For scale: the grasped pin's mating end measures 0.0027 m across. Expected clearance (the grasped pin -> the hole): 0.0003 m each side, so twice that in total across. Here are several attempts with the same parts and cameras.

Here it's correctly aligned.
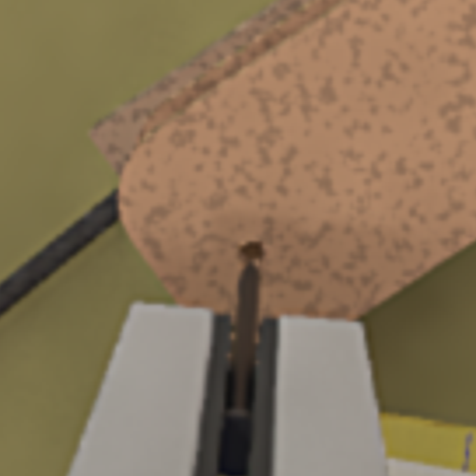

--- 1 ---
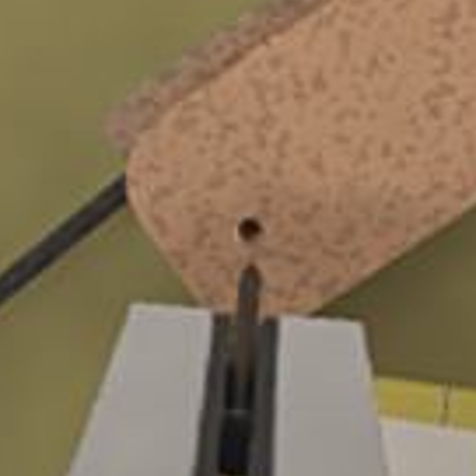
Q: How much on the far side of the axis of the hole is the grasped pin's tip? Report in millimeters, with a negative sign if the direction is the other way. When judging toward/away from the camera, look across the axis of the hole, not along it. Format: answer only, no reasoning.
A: -1.8
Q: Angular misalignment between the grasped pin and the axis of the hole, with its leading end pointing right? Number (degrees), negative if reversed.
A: 0
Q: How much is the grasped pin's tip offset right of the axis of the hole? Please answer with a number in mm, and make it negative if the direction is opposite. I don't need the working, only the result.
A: 0.7

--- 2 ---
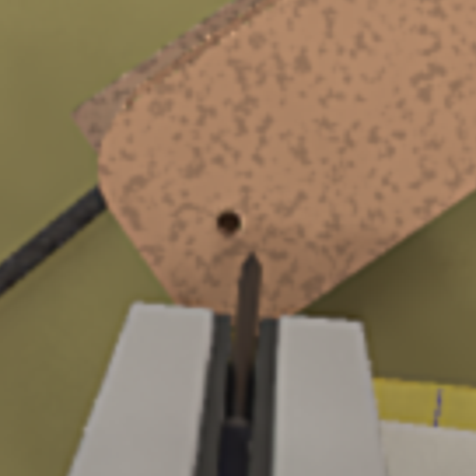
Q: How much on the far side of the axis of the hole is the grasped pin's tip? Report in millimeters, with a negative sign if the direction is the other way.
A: 1.3
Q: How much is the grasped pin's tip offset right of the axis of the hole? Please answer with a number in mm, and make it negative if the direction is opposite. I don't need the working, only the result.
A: 3.4

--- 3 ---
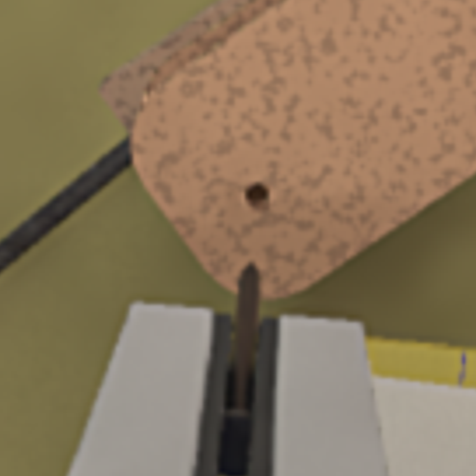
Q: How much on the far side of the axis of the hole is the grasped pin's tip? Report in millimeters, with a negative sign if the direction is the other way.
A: 3.6
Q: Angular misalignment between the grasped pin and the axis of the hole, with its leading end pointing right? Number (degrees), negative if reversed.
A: 2
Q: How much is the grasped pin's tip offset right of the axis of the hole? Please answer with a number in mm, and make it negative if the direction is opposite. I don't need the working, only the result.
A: -0.9

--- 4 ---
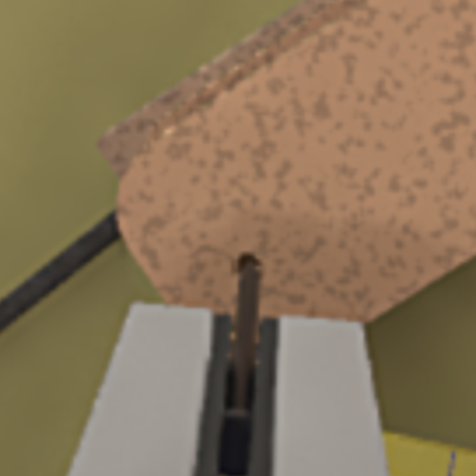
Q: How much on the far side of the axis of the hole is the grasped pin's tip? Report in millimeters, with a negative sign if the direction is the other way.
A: -2.4
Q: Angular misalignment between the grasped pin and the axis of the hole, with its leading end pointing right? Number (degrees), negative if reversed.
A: -4
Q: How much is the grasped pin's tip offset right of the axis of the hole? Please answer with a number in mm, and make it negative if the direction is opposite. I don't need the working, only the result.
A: 0.4
